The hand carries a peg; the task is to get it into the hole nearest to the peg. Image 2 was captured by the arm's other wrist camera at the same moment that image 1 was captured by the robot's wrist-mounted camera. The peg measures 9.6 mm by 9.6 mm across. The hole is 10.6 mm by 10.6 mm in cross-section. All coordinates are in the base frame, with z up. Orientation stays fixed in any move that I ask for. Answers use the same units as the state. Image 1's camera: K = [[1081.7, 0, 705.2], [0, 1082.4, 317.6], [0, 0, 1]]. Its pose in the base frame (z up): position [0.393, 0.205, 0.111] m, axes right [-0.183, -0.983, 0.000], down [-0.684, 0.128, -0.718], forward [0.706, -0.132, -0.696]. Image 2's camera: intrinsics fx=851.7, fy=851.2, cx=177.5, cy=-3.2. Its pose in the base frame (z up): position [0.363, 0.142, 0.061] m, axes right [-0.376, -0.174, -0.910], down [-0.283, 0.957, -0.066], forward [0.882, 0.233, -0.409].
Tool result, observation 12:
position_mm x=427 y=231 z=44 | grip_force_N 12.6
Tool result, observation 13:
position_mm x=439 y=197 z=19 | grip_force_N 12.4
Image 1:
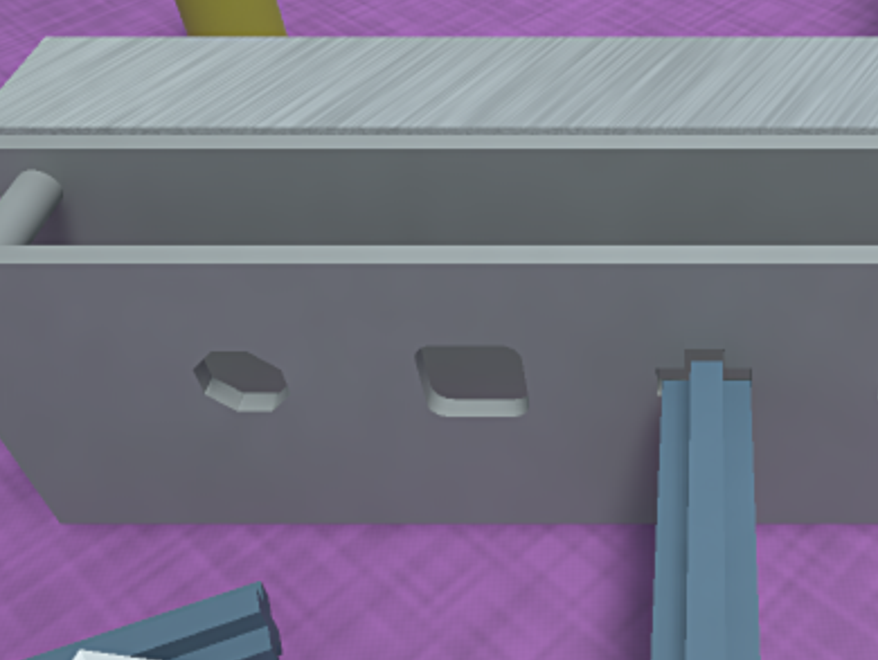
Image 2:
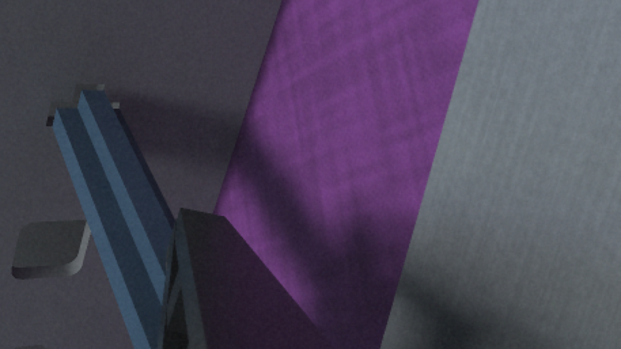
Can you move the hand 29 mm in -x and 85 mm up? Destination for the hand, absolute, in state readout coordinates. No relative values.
x=410 y=197 z=104
